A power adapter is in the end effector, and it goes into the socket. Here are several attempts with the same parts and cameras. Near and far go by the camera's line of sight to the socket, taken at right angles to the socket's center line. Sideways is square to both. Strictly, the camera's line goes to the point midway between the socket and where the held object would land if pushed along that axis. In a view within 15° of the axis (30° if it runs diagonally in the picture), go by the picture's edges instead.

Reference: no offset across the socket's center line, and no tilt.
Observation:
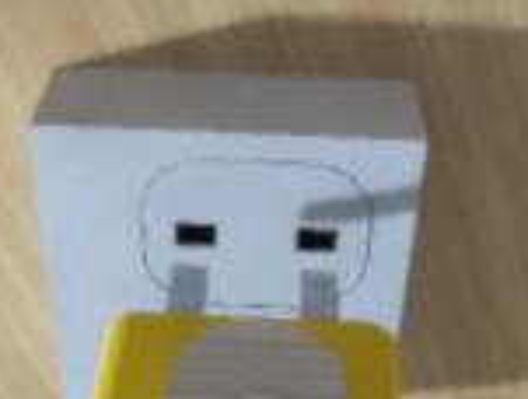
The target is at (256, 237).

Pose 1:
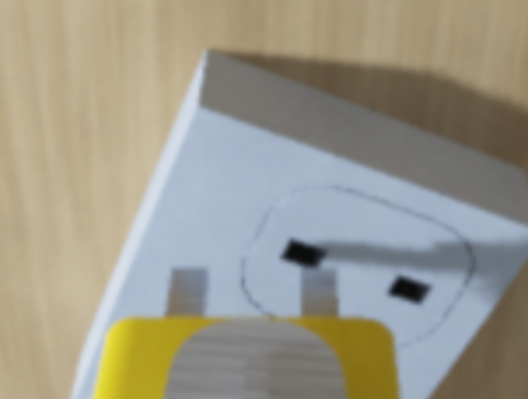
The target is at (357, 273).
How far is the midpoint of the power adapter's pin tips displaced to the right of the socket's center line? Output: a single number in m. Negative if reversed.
-0.0186

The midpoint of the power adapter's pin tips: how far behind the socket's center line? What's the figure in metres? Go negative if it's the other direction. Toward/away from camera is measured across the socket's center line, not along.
-0.0094

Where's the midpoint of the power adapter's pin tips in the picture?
(254, 275)

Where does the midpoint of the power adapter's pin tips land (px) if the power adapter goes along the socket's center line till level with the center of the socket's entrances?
(256, 234)

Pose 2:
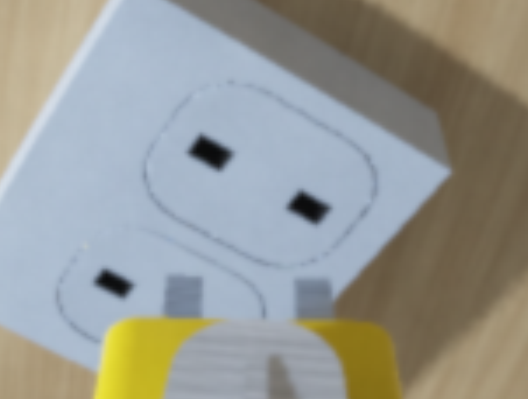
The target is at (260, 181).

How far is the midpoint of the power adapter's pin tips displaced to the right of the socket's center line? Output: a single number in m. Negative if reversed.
-0.0012

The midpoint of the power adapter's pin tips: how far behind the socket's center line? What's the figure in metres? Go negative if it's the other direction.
0.0071

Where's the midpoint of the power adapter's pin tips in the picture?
(248, 284)

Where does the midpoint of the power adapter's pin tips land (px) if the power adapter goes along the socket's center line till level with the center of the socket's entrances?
(252, 211)

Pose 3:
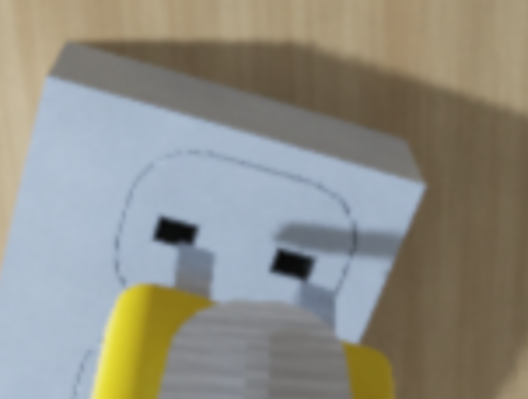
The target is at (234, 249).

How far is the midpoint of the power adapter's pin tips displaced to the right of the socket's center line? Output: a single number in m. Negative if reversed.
0.0033

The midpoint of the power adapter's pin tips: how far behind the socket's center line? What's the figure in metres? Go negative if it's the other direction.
0.0005

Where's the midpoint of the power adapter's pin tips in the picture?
(254, 273)

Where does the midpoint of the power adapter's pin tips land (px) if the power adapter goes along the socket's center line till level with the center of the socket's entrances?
(253, 251)

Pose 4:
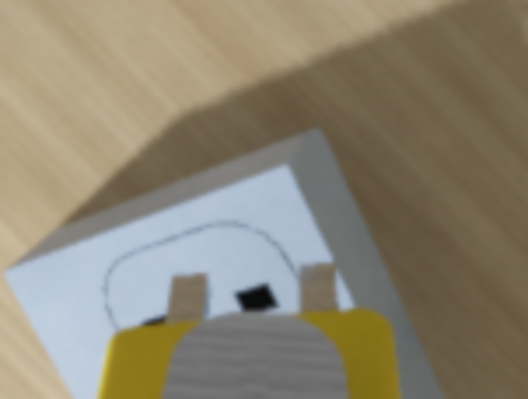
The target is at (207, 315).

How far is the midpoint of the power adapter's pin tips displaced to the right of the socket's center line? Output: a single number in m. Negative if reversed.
0.0025

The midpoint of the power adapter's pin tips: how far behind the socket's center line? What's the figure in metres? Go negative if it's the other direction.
-0.0189

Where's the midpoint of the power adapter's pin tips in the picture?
(254, 275)

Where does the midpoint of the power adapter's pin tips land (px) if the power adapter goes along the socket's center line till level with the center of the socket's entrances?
(269, 255)

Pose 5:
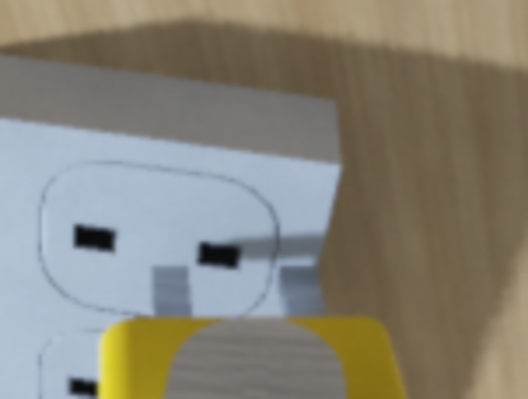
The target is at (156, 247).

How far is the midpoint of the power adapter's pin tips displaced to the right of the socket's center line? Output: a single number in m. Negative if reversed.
0.0137

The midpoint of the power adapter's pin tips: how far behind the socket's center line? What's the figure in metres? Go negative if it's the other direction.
0.0006

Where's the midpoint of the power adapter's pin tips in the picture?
(232, 273)

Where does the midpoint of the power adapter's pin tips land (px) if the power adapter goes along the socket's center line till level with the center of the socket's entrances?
(234, 260)

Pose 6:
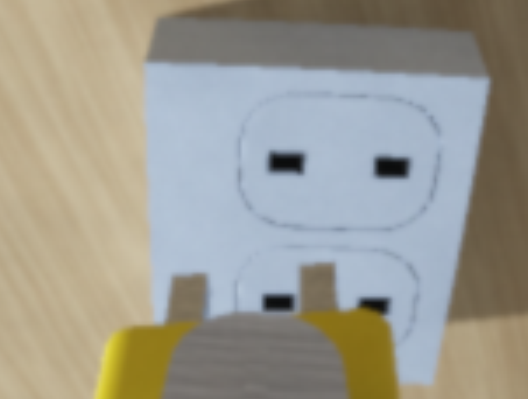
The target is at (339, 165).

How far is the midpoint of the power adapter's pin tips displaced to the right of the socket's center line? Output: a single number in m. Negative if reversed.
-0.0162

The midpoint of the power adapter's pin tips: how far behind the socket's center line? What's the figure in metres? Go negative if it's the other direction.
-0.0033

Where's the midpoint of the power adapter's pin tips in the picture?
(254, 275)

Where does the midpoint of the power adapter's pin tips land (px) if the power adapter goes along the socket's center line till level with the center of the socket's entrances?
(260, 152)

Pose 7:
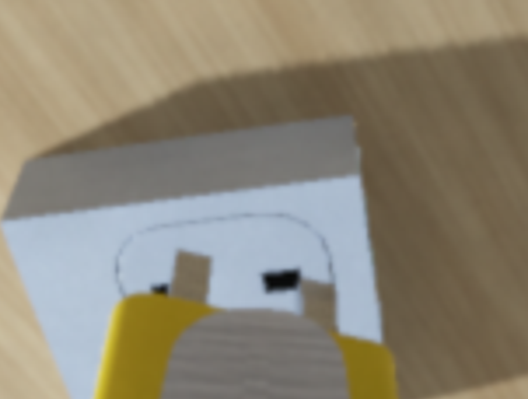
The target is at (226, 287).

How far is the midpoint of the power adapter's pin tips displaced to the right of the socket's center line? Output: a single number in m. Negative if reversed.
0.0049

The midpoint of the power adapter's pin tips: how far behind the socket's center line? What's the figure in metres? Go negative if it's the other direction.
-0.0160

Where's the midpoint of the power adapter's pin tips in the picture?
(254, 273)

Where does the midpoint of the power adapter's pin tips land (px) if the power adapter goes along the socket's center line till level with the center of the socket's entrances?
(257, 223)
